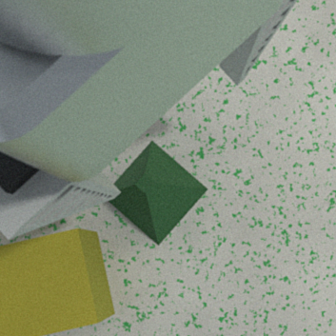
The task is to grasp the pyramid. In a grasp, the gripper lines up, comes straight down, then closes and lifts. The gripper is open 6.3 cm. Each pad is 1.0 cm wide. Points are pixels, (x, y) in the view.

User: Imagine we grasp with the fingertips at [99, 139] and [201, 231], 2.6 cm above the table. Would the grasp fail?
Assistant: No
